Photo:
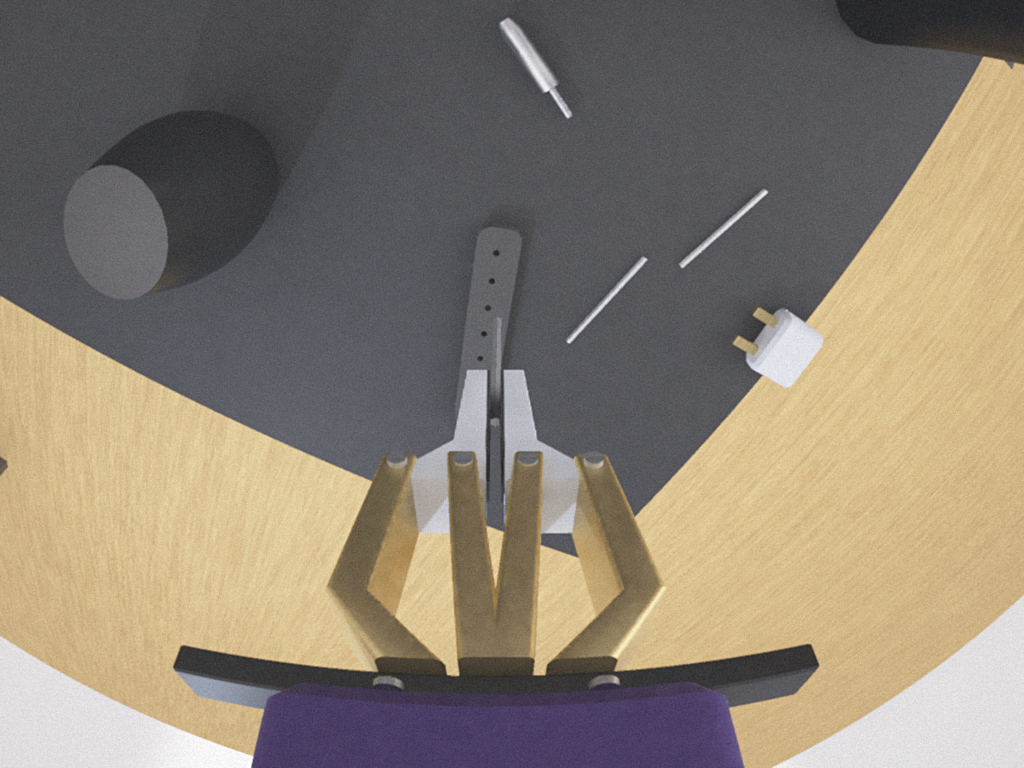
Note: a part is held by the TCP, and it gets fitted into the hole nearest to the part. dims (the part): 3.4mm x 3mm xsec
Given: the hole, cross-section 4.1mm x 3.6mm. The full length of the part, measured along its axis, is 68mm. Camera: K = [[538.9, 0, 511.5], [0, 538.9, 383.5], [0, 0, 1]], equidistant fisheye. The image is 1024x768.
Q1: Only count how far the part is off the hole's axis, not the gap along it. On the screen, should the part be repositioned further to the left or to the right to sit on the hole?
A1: It should be repositioned further to the left.

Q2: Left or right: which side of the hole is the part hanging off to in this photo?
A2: right

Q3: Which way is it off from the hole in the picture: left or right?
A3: Right
